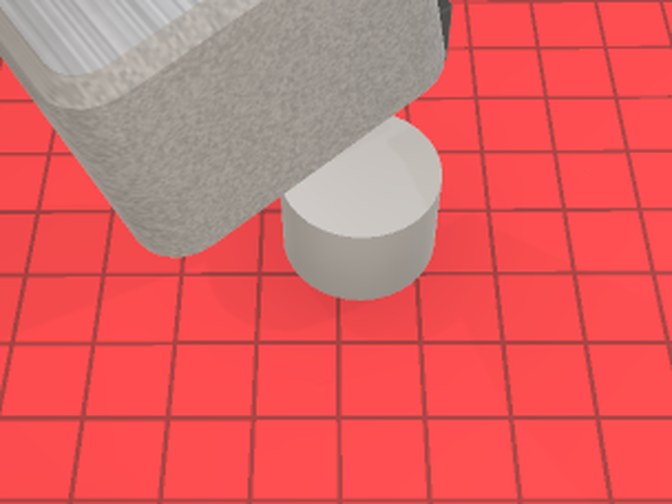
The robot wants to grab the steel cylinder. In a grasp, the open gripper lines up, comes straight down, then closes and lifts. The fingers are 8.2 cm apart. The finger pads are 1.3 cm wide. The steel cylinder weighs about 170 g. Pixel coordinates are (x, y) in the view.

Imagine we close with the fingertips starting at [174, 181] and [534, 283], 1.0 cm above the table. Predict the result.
It's held firmly, and lifts cleanly.
